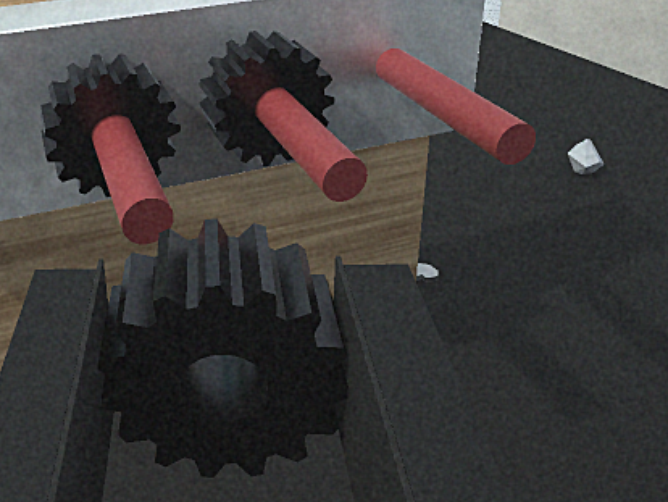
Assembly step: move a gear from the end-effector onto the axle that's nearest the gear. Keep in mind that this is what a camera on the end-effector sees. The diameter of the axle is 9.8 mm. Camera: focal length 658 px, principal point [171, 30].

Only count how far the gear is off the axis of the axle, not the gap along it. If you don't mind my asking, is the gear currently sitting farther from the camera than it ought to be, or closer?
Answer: closer
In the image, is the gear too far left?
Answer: No
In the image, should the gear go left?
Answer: Yes
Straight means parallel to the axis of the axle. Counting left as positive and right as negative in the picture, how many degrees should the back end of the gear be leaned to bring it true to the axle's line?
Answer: -17°
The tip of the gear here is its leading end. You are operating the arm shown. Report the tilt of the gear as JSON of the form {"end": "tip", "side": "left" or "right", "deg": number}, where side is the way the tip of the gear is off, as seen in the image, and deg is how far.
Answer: {"end": "tip", "side": "right", "deg": 17}
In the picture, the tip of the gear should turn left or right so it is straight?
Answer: left
